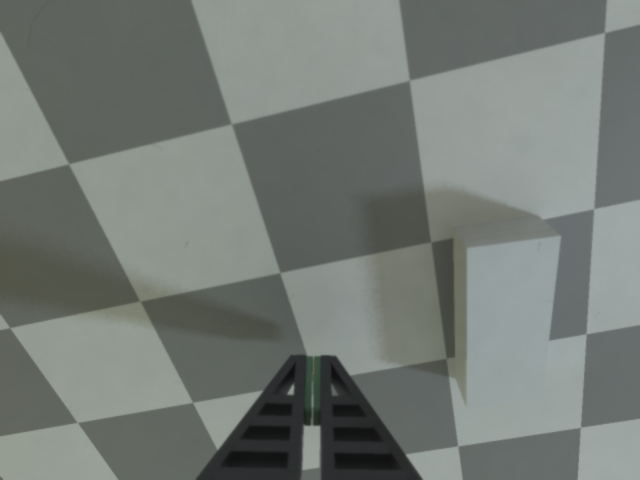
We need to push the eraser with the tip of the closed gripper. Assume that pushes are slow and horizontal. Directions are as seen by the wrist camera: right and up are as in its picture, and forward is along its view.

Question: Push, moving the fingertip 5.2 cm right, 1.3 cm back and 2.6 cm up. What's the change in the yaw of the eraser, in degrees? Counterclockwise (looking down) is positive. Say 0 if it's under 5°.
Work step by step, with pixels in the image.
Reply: The push goes from [313, 363] to [514, 277].
In the image, it goes mostly right.
The center of mass is at [500, 318]. Projected to the push's height, it's at [502, 322].
The push's line passes above the center of mass.
Pushing right, above the center of mass, turns it clockwise.
Answer: -38
